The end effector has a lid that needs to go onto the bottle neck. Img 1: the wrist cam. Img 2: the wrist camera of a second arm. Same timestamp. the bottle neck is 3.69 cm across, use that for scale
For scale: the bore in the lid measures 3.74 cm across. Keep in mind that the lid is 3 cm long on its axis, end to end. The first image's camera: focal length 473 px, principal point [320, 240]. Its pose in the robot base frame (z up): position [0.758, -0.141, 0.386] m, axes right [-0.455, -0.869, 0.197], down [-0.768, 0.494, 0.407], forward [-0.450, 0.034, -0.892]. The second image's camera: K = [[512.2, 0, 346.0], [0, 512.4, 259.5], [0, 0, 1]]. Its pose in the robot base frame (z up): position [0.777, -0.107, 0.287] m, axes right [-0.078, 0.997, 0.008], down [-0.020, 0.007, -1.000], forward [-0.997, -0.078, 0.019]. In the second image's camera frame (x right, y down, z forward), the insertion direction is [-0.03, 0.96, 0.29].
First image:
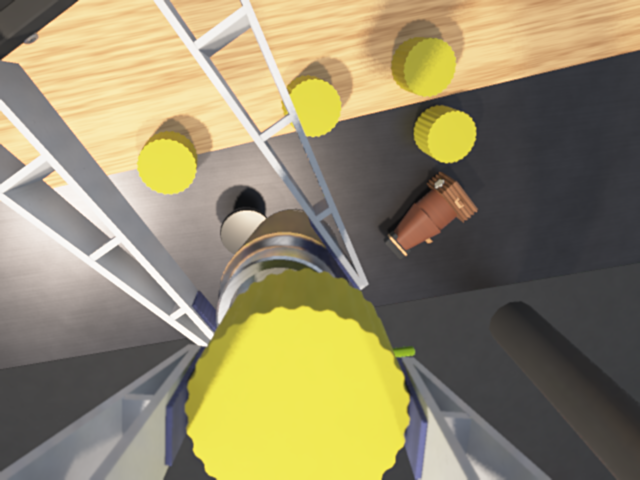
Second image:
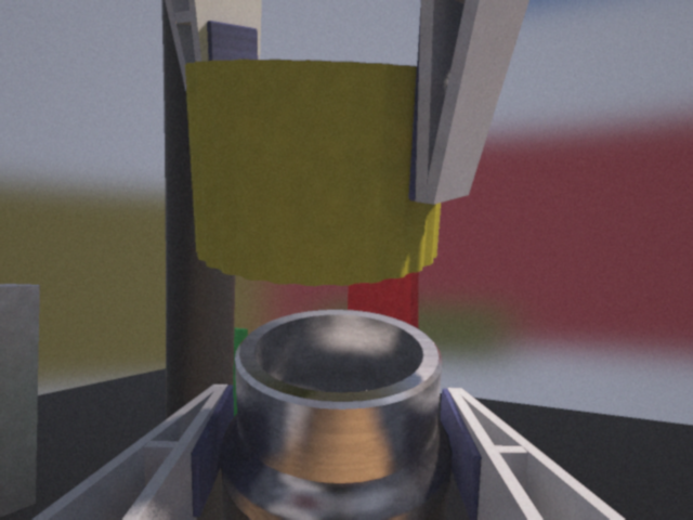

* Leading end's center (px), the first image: [301, 350]
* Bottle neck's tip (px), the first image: [280, 319]
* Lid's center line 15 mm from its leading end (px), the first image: [299, 378]
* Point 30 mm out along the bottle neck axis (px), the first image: [271, 365]
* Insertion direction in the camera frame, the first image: [-0.01, -0.17, 0.98]
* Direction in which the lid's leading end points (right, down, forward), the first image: [-0.01, -0.17, 0.98]
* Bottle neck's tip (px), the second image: [339, 347]
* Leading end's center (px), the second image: [318, 246]
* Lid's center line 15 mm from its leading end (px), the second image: [318, 162]
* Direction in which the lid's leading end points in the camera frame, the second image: [-0.03, 0.96, 0.29]
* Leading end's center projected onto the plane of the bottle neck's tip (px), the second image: [317, 334]
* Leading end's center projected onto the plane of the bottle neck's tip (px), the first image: [303, 326]
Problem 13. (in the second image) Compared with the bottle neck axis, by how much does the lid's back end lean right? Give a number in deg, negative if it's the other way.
0
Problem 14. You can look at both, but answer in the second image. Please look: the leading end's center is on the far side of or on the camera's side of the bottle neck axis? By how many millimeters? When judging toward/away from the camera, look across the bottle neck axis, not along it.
5.4 mm to the far side
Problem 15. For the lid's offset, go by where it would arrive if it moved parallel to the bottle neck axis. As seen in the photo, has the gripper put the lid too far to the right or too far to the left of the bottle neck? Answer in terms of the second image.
It has put it too far to the left.
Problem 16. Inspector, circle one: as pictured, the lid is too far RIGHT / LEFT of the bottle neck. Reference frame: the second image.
Left
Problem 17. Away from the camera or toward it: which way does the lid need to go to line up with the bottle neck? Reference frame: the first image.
toward
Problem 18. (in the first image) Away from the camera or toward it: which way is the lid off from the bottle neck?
away
